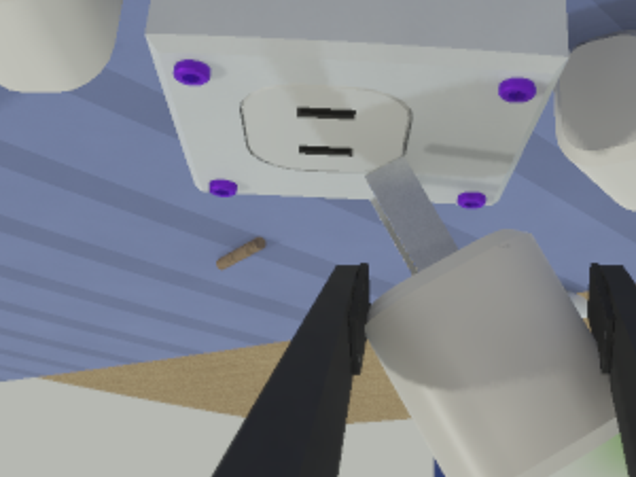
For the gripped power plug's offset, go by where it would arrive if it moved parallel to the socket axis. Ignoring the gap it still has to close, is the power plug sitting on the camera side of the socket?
No
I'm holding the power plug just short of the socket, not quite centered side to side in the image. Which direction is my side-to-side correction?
Leftward.
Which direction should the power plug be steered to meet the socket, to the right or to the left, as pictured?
It should be steered to the left.
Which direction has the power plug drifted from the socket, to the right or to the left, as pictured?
It has drifted to the right.
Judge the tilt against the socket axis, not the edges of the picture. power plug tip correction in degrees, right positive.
30
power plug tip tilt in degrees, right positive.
-30
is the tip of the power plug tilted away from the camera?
no
